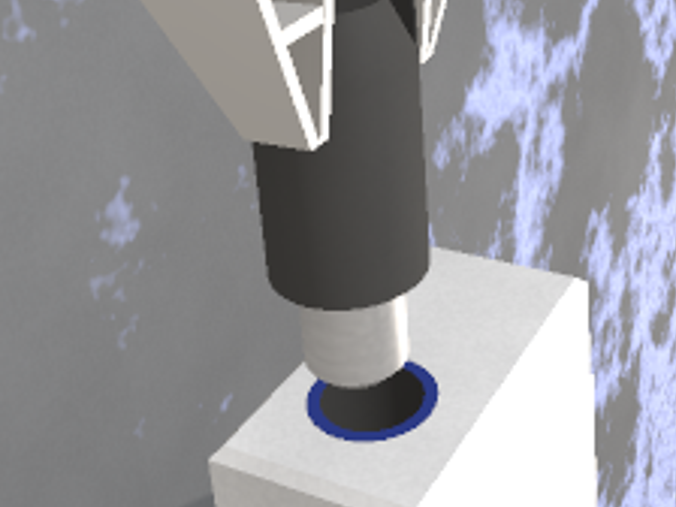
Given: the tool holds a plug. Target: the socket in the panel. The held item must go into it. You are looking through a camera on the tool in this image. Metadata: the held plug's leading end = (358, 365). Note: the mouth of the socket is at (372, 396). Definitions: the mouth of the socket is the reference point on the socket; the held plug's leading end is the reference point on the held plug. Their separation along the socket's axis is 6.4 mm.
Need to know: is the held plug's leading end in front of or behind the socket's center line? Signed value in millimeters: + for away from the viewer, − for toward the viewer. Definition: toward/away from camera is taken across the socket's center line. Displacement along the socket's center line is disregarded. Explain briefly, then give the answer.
Tip at (358, 365), socket at (372, 396)
Gap along the axis ≈ 6.4 mm
Pushed straight in, it lands at (362, 410)
Its miss has a component of 11.9 px toward the viewer
Scale that way ≈ 5.3 px/mm
Offset = 11.9 / 5.3 = 2.2 mm
Answer: -2.2
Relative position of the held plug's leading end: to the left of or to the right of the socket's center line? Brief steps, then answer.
Tip at (358, 365), socket at (372, 396)
Gap along the axis ≈ 6.4 mm
Pushed straight in, it lands at (362, 410)
Its miss has a component of 11.2 px to the left
Scale that way ≈ 8.27 px/mm
Offset = 11.2 / 8.27 = 1.4 mm
Answer: Left
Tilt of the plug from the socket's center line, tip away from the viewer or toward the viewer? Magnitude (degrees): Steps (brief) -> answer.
Tip at (358, 365)
30 mm back along its center line: (338, 137)
If it were straight, that would be at (335, 136)
The difference has a component of 0.6 px toward the viewer
At about 3.9 px/mm, that's 0.6 / 3.9 = 0.2 mm
Its back end leans asin(0.2 / 30) = 0° that way
Answer: 0°
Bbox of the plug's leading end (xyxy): [322, 343, 394, 388]
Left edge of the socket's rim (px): (319, 403)
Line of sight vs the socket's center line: 52°
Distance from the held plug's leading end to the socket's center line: 2.6 mm
